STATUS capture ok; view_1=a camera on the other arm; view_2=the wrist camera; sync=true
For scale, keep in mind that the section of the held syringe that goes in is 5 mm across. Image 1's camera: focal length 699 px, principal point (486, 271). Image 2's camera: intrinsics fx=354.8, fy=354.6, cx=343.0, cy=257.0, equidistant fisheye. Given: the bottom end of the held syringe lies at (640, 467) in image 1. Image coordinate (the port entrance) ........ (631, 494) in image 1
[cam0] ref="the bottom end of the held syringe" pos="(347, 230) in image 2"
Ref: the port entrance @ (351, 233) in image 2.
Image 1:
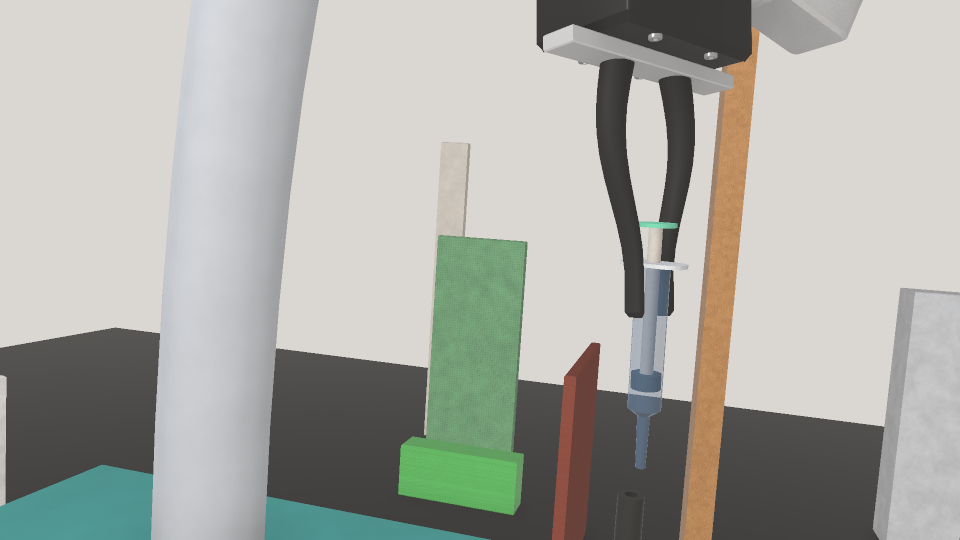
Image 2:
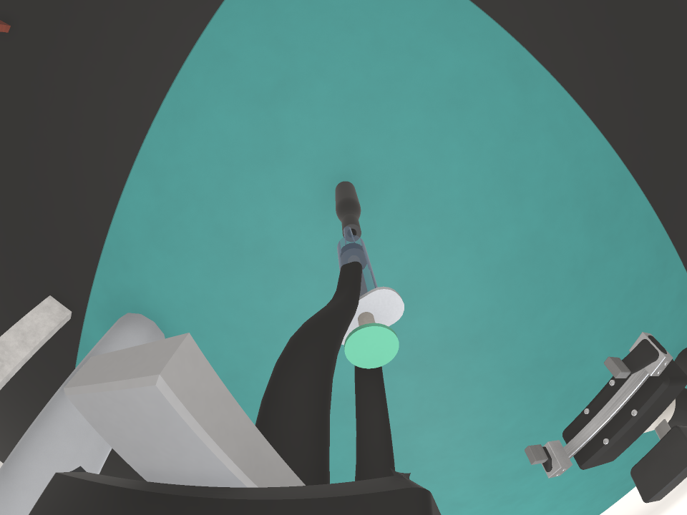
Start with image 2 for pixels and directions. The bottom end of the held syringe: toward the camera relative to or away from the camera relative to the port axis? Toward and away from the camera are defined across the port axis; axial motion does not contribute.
toward
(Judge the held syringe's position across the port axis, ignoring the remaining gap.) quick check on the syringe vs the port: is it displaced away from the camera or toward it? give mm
toward the camera, 5.2 mm
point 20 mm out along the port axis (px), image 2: (353, 245)
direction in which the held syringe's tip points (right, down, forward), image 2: [-0.06, -0.41, 0.91]
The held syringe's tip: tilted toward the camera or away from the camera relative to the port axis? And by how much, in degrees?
3° toward
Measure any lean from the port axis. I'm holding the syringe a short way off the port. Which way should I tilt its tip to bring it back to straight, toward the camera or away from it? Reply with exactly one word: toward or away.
away
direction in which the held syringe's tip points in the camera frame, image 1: [-0.03, 0.99, 0.13]
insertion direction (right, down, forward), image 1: [-0.07, 0.99, 0.08]
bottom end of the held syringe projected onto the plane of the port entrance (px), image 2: (346, 224)
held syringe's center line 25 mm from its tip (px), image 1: (644, 406)
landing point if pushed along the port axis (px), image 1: (638, 490)
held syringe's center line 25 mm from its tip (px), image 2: (351, 248)
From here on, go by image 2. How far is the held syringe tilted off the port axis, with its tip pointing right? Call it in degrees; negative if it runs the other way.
-2
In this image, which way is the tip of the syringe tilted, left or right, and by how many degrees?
Left, 2 degrees
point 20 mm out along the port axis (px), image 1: (635, 444)
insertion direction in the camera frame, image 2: [-0.03, -0.37, 0.93]
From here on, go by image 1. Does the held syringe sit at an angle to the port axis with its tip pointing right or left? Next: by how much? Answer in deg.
1° right
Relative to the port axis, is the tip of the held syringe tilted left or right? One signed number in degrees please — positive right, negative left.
1
